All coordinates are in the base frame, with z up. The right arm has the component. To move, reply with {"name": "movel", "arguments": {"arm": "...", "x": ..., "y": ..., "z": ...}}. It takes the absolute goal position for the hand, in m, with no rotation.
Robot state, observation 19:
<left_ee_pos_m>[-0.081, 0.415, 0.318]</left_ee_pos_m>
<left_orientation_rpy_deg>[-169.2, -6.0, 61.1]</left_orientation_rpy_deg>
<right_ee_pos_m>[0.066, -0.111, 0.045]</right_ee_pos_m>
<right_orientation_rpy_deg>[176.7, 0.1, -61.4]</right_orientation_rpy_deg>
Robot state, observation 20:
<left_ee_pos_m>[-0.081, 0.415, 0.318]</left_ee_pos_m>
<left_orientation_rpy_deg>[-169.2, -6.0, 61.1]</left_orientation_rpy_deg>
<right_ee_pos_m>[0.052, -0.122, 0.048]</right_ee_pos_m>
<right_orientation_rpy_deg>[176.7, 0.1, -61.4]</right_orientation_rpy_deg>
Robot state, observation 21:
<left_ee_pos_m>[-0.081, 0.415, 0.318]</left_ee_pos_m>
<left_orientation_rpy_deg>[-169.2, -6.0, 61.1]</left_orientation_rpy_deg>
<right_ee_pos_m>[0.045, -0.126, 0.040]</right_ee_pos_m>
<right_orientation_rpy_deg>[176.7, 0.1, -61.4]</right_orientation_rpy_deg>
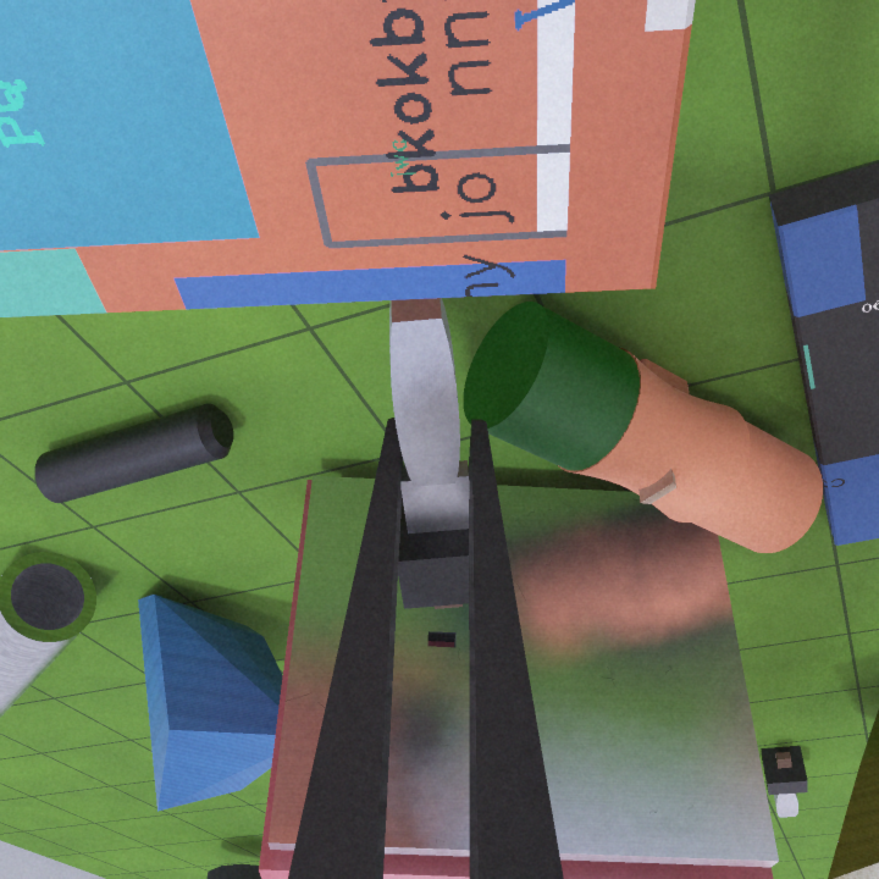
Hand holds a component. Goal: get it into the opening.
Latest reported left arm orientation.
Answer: [-169.2, -6.0, 61.1]
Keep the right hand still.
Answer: {"name": "movel", "arguments": {"arm": "right", "x": 0.045, "y": -0.126, "z": 0.040}}
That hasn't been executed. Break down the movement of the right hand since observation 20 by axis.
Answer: [-0.007, -0.004, -0.008]
